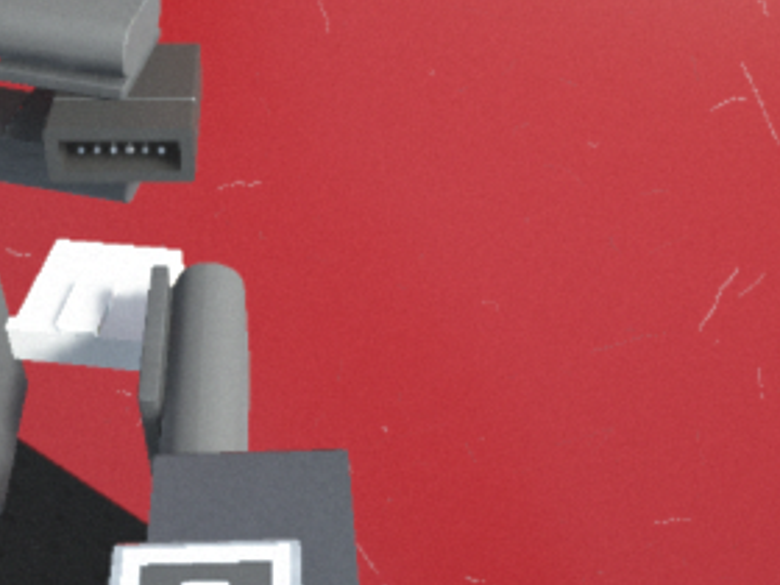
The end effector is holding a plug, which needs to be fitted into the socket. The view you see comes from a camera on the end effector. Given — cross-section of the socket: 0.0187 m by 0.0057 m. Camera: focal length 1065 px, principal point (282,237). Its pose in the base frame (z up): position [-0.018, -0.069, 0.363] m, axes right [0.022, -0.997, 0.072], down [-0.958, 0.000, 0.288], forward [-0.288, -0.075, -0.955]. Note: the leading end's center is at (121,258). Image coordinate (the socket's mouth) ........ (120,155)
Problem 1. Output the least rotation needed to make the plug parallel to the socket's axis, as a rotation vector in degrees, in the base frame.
[10, 2, 4]

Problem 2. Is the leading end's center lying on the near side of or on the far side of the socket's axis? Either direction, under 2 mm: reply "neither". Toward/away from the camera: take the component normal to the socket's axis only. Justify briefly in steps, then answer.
Leading end at (121,258), socket at (120,155)
Gap along the axis ≈ 19.3 mm
Pushed straight in, it lands at (133,181)
Its miss has a component of 22.6 px to the far side
Scale that way ≈ 5.26 px/mm
Offset = 22.6 / 5.26 = 4.3 mm
Answer: far side

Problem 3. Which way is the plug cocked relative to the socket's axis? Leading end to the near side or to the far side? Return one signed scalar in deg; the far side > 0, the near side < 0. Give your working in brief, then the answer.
Leading end at (121,258)
10 mm back along its center line: (100,304)
If it were straight, that would be at (113,304)
The difference has a component of 3.2 px to the far side
At about 5.48 px/mm, that's 3.2 / 5.48 = 0.6 mm
Its rear end leans asin(0.6 / 10) = 3° that way, so its leading end points to the near side
Answer: -3

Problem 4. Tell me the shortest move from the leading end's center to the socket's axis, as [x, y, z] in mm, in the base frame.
[4.4, 1.8, 1.6]

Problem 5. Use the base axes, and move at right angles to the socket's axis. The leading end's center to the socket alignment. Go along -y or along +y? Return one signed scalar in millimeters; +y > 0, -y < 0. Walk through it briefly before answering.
Move right ≈ -2.6 mm, along [-0.18, -0.98, -0.03]
Move to the far side ≈ -4.3 mm, along [-0.92, 0.18, -0.36]
y: -2.6 × -0.98 + -4.3 × 0.18 = 1.8 mm
Answer: 1.8

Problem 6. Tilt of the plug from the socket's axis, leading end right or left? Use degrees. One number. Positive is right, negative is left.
10

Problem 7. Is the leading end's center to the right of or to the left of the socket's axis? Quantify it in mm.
2.6 mm right

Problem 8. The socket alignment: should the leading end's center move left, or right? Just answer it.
left

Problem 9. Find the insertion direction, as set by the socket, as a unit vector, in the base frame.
[0.36, -0.04, -0.93]

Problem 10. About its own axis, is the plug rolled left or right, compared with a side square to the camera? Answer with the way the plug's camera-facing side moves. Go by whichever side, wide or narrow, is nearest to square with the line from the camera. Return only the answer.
left

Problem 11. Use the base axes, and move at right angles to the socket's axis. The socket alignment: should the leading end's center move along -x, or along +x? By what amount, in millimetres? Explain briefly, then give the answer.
Move right ≈ -2.6 mm, along [-0.18, -0.98, -0.03]
Move to the far side ≈ -4.3 mm, along [-0.92, 0.18, -0.36]
x: -2.6 × -0.18 + -4.3 × -0.92 = 4.4 mm
Answer: 4.4 mm +x
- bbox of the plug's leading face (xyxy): [58, 239, 183, 276]
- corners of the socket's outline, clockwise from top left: (57,140), (179,140), (181,171), (61,171)
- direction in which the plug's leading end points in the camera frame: [0.16, -0.62, 0.77]
